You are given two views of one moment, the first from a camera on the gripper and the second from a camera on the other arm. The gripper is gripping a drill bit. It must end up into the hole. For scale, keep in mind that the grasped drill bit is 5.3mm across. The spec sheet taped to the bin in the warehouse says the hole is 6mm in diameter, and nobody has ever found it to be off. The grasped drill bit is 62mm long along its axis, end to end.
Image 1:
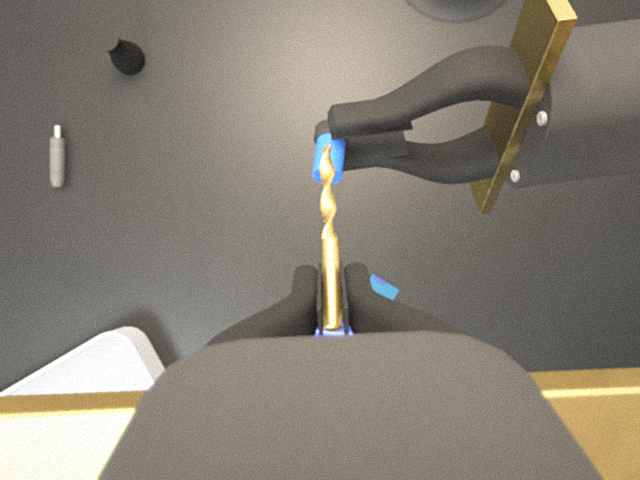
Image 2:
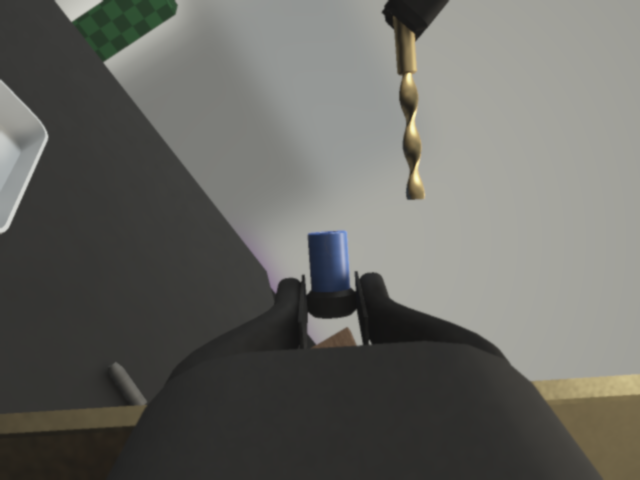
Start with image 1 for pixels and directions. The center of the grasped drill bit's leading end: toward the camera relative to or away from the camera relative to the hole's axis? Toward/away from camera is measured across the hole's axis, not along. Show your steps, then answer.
Image 1: leading end at (326, 149), hole at (327, 176)
Image 2: leading end at (415, 199), hole at (326, 232)
Let g be the gap along the axis, d the offset away from image 1's camera, and s the offset to the right in image 1
s ≈ -1.3 mm
In image 1 it looks -8.9 mm out along the axis: 0.81 g + 0.59 d = -8.9
In image 2 it looks 25.6 mm across the axis (right is positive): -0.99 d - 0.11 s = 25.6
Solving: g = 7.7 mm, d = -25.7 mm
So: Toward
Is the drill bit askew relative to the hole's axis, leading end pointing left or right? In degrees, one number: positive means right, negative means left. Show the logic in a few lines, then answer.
Leading end at (326, 149)
50 mm back along its center line: (331, 289)
If it were straight, that would be at (309, 286)
The difference has a component of 22.1 px right
At about 3.5 px/mm, that's 22.1 / 3.5 = 6.3 mm
Its tail end leans asin(6.3 / 50) = 7° that way, so its leading end points left
So: -7
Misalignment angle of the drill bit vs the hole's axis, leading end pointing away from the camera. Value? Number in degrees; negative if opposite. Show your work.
If it were straight, the drill bit would be seen about 51° from end-on
It's seen about 52° from end-on
Its tail end leans 52 - 51 = 1° away from the camera, so its leading end points toward the camera
So: -1
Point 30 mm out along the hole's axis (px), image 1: (319, 244)
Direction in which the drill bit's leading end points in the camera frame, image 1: [-0.02, -0.89, 0.46]
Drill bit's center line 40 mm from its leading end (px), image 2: (405, 51)
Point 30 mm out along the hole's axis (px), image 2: (319, 126)
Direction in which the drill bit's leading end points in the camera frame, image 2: [0.10, 0.98, 0.18]
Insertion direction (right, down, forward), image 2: [0.07, 1.00, 0.06]
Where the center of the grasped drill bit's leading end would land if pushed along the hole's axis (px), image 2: (417, 226)
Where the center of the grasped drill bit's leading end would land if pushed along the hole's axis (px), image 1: (329, 131)
